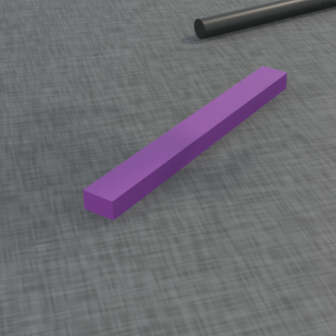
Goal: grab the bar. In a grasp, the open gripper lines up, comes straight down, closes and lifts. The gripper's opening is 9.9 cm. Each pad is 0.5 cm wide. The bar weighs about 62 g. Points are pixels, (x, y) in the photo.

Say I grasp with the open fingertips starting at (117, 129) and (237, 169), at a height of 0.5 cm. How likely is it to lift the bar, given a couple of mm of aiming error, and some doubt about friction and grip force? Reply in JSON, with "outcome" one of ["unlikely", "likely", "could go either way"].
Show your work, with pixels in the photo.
Way in: clear.
The fingers overlap it by 0.9 cm from their tips.
Width at the pads: 2.2 cm
Once gripped, the pads press on it head-on.
Weight: about 62 g
Center of mass: (199, 131), 2.6 cm horizontally from the middle of where it's gripped
The pads can hold that.
Answer: {"outcome": "likely"}
